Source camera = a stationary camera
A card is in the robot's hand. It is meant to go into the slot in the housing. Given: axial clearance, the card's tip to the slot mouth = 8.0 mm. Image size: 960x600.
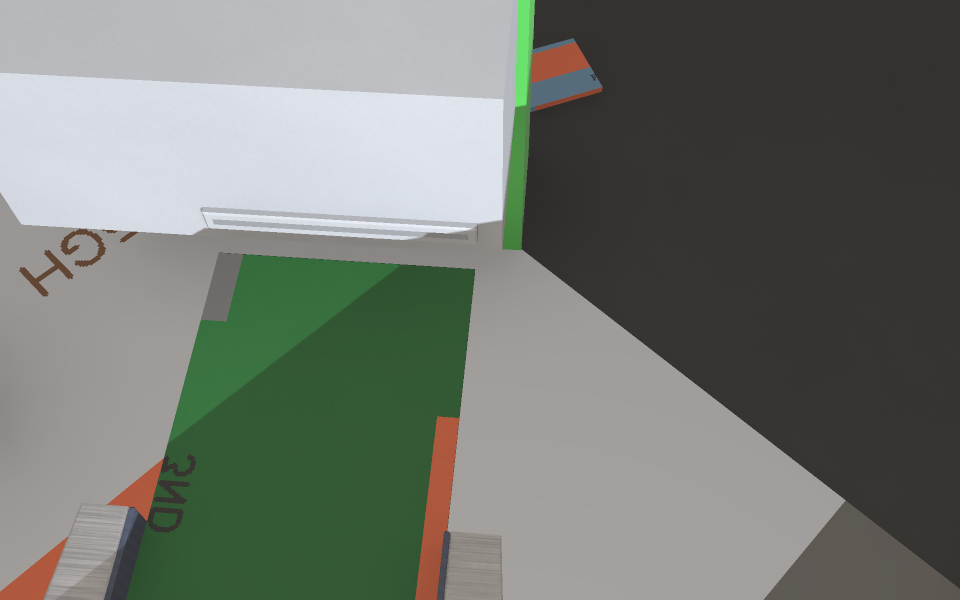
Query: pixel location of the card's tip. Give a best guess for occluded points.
[346, 261]

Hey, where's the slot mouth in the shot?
[339, 229]

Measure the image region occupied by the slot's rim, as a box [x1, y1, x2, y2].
[214, 219, 465, 239]

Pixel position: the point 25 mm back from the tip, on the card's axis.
[326, 367]

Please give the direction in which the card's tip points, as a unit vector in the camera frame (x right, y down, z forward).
[0.09, -0.85, 0.52]

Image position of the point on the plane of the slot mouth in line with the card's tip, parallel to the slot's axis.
[352, 230]

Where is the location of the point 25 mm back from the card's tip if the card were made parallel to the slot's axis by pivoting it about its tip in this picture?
[326, 366]

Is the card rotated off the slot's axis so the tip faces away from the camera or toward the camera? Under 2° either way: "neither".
neither

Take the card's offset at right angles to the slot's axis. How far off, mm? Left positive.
-2.6 mm

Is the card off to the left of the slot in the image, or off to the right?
It's off to the right.
